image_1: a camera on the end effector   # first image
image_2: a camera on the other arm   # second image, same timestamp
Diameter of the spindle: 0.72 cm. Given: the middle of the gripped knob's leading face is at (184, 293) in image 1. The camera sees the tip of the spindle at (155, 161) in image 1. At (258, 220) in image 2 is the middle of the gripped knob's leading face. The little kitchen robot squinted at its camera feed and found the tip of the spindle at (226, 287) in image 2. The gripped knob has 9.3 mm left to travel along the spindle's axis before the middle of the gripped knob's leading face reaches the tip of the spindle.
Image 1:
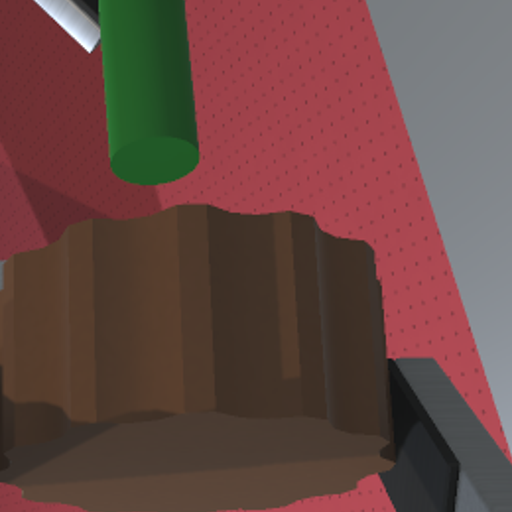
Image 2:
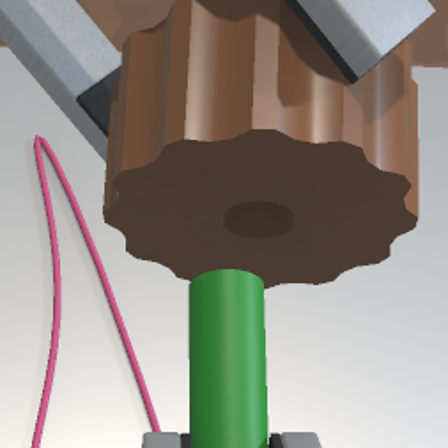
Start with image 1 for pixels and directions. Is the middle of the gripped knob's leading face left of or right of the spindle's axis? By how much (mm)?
1.5 mm right

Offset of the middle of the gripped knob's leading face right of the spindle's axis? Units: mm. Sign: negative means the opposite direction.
1.5

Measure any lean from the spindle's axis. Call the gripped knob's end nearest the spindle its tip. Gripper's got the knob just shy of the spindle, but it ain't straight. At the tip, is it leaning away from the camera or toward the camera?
Toward

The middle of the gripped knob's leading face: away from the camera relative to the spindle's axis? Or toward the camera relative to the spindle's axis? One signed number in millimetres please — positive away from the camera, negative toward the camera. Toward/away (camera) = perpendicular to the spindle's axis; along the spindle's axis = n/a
5.1

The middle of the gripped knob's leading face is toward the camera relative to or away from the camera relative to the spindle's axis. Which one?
away
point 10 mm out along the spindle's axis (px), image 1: (164, 275)
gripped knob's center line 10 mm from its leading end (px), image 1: (189, 410)
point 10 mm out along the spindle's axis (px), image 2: (224, 193)
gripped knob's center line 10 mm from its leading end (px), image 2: (261, 132)
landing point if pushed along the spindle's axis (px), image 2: (261, 305)
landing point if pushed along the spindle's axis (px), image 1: (175, 191)

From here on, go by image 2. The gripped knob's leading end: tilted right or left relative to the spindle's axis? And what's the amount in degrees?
3° left

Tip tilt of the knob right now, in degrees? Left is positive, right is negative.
+3°

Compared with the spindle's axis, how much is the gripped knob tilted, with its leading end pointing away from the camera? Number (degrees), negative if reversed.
1
